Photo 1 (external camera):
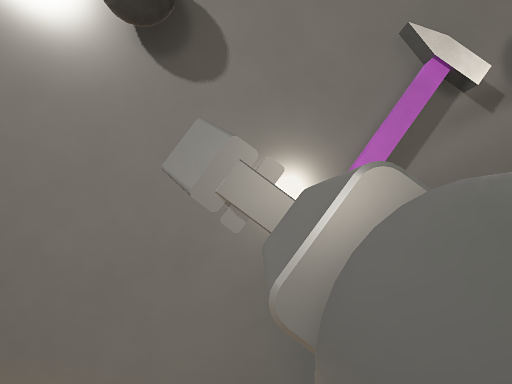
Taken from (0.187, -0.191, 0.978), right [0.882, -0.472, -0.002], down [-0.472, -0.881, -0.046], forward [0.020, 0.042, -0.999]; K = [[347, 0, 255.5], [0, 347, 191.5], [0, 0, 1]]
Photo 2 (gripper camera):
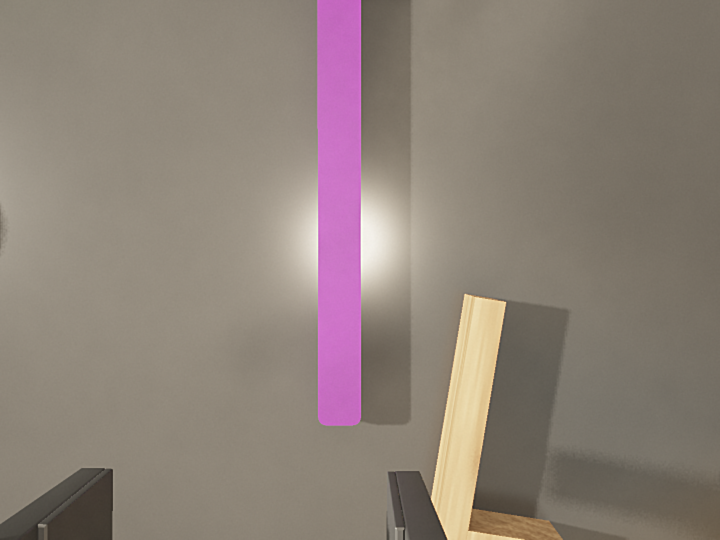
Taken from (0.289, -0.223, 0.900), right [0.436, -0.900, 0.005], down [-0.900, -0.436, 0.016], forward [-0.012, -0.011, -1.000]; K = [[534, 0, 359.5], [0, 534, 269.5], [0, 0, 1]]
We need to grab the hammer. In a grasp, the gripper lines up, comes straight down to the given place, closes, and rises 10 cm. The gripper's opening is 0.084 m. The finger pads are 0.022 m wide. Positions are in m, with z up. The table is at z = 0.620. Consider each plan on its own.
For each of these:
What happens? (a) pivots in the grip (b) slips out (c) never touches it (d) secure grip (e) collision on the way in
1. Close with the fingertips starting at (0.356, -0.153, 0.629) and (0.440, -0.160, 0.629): e
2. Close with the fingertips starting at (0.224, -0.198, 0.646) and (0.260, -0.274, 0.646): c
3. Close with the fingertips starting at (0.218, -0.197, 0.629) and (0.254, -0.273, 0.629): a
